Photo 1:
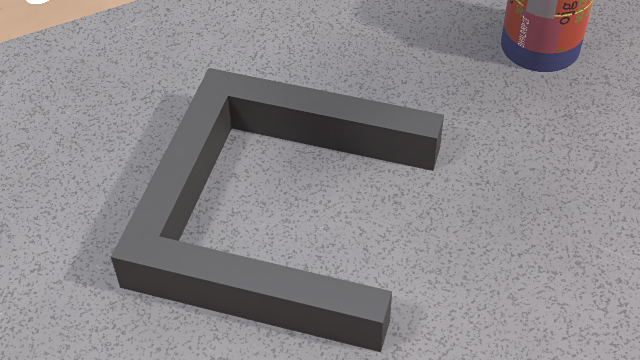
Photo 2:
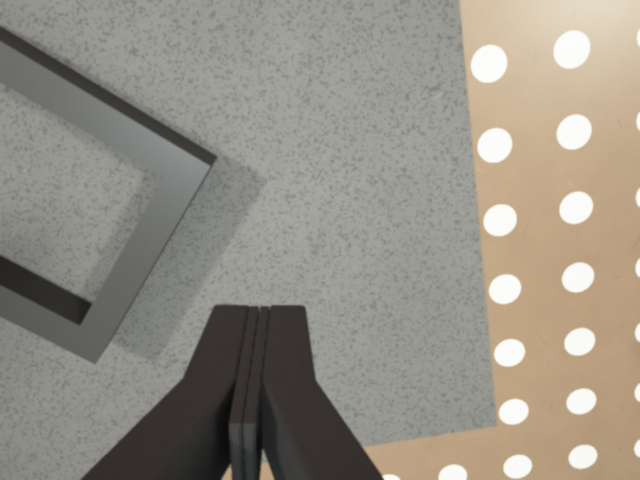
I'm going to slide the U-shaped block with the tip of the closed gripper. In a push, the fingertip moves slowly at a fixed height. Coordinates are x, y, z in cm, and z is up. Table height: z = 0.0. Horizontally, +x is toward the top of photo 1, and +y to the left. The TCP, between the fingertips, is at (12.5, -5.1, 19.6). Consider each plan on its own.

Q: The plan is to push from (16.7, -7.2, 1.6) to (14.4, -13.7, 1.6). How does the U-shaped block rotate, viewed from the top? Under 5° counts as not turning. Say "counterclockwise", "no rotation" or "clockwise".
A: counterclockwise

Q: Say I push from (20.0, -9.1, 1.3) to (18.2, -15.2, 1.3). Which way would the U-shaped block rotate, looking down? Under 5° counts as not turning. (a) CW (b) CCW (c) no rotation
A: c

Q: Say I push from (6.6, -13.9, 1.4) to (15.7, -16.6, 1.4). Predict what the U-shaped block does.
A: It slides, and turns counterclockwise by about 15° (seen from above).

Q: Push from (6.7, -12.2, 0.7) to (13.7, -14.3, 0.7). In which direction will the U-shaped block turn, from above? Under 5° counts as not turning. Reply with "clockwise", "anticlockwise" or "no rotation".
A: no rotation

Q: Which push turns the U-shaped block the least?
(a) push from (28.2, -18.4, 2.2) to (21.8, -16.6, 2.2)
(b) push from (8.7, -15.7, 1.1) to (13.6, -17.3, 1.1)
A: (a)

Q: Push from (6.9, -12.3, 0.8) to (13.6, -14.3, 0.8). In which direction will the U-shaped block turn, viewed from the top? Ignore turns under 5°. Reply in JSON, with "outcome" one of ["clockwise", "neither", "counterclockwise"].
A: {"outcome": "neither"}

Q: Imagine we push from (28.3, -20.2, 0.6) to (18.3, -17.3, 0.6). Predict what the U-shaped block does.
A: It slides, and turns clockwise by about 5° (seen from above).

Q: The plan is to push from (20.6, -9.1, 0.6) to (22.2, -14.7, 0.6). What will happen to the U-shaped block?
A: It slides, and turns clockwise by about 25° (seen from above).

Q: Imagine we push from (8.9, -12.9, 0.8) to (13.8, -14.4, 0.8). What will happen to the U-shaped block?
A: It slides along with almost no turn.

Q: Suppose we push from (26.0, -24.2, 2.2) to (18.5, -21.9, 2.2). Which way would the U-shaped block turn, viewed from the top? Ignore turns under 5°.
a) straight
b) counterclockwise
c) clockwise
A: c

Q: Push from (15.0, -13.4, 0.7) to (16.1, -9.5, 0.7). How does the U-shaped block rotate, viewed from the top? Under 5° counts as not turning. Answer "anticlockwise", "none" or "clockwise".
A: clockwise

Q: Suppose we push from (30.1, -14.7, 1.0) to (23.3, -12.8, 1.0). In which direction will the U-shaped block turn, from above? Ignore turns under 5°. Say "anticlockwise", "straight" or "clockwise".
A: anticlockwise
